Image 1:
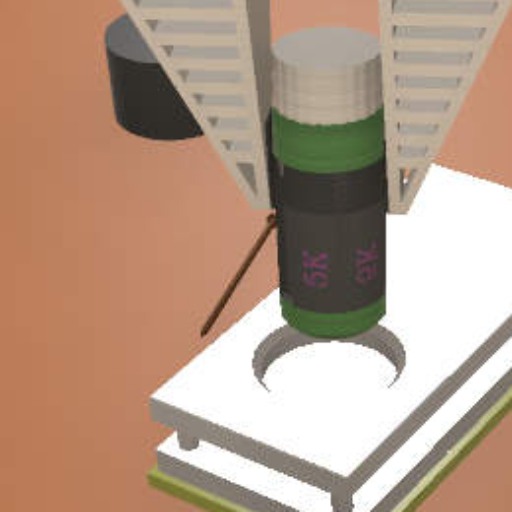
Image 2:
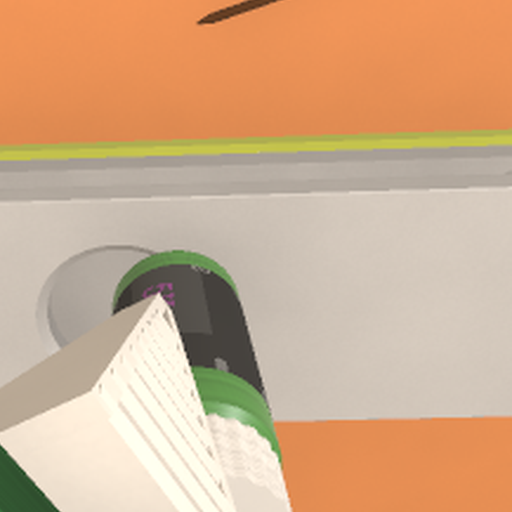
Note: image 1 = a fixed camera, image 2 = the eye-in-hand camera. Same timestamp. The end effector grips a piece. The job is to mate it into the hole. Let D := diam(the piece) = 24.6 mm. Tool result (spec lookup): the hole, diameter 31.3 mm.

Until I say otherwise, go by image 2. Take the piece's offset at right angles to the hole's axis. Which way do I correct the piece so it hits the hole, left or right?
left
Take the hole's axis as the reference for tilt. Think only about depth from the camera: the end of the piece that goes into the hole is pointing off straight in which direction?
Away from the camera
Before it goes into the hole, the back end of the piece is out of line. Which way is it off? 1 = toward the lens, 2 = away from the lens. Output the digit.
1
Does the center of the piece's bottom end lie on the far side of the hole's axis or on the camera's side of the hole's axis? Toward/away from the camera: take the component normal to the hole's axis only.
camera's side
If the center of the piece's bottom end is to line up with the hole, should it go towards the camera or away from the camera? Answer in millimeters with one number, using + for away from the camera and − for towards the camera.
8
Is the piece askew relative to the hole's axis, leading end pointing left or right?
left
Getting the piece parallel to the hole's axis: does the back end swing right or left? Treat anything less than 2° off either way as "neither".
left
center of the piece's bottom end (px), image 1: [333, 316]
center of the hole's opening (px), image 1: [329, 359]
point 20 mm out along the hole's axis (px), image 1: [325, 285]
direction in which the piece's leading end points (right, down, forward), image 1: [0.03, 0.78, 0.63]
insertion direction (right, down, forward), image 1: [0.05, 0.71, 0.70]
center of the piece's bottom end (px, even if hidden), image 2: [175, 303]
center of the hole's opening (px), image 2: [123, 323]
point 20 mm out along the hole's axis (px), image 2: [114, 381]
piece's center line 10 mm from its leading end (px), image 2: [178, 329]
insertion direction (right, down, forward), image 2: [0.01, -0.56, 0.83]
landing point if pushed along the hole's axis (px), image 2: [175, 296]
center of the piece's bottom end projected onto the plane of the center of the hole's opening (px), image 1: [334, 326]
